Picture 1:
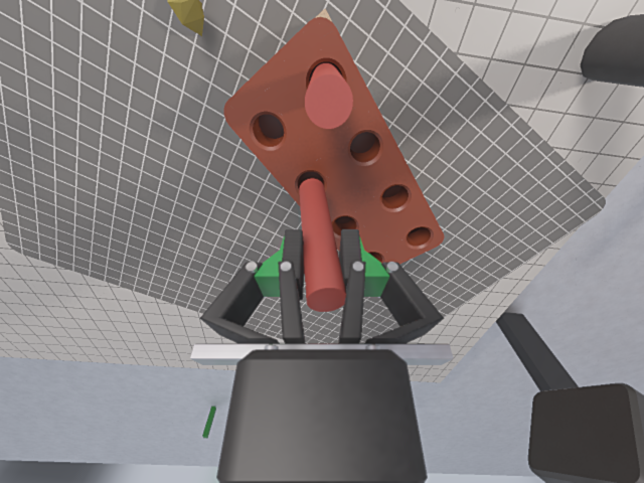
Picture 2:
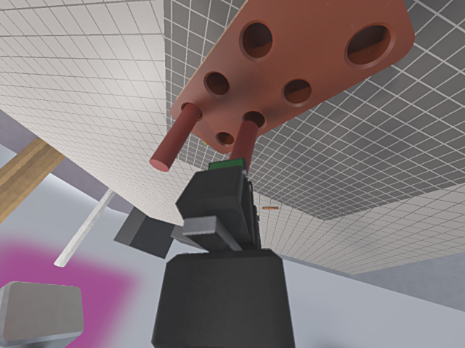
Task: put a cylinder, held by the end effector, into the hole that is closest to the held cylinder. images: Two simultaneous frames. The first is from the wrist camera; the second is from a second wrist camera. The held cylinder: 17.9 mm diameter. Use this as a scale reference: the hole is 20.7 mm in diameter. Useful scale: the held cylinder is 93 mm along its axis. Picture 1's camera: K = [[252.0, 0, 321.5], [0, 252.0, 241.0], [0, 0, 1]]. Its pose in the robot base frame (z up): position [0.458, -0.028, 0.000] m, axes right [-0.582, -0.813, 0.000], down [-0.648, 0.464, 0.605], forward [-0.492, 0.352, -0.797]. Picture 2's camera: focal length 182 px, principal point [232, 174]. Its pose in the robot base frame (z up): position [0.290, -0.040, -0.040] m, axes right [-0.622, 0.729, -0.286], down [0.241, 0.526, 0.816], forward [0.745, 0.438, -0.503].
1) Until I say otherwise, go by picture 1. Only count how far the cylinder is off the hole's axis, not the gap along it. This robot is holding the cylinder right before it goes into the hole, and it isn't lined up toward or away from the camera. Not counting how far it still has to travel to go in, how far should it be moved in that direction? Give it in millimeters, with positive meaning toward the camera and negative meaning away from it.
-2.2 mm
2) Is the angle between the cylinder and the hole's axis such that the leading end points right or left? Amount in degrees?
left, 6°
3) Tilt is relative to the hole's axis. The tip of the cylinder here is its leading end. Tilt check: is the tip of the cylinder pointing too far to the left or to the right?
left
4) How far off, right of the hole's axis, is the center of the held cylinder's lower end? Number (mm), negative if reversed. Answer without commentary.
1.0
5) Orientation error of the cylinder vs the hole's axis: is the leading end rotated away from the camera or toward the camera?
toward
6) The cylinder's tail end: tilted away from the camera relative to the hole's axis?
yes
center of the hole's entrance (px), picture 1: [310, 185]
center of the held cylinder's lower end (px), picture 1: [311, 190]
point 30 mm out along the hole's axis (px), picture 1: [309, 205]
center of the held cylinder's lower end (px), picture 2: [248, 128]
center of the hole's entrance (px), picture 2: [254, 121]
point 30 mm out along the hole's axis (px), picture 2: [246, 143]
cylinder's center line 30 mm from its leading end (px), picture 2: [242, 150]
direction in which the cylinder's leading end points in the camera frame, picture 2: [0.23, -0.76, 0.61]
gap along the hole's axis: 12.0 mm
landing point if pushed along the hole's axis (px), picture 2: [251, 120]
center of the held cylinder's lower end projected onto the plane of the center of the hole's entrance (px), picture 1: [312, 183]
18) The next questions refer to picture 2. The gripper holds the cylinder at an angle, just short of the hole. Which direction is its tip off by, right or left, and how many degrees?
Left, 2 degrees
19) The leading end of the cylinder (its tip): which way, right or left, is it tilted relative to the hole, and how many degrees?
Left, 2°
